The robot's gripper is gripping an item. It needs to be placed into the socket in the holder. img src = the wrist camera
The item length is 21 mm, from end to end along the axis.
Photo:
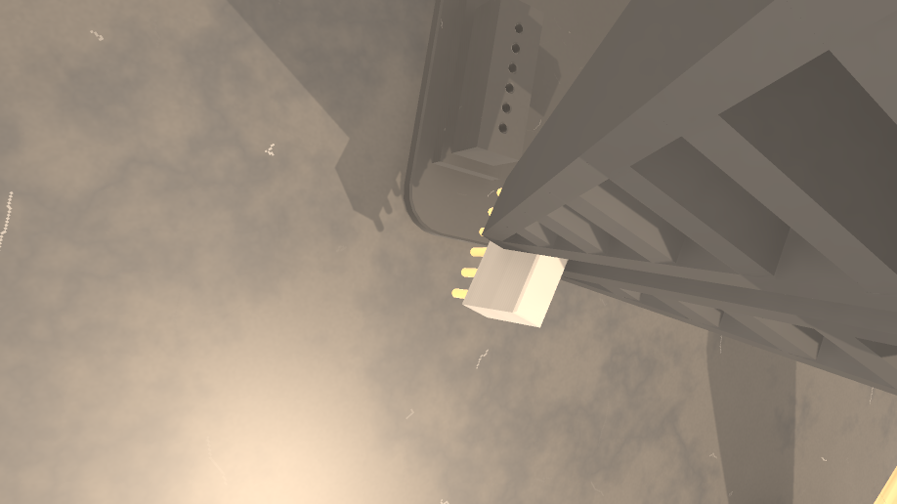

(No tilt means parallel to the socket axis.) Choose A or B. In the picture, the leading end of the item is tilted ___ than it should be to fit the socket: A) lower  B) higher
A

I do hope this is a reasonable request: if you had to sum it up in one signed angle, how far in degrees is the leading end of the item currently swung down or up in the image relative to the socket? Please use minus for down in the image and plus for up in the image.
-2°

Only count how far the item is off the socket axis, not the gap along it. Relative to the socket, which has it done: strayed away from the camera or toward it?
toward

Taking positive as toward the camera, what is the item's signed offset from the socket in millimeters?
+16.6 mm

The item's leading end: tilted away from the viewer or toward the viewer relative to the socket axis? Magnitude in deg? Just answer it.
3° away

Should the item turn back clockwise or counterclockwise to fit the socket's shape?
counterclockwise

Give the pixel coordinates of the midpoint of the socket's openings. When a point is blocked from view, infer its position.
(511,77)

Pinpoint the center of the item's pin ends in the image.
(478,241)

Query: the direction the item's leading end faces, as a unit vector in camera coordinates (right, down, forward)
[-0.46, -0.02, 0.89]

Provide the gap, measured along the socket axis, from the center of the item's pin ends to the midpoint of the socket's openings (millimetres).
5.8

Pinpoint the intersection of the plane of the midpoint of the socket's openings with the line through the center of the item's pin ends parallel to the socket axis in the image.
(459,241)
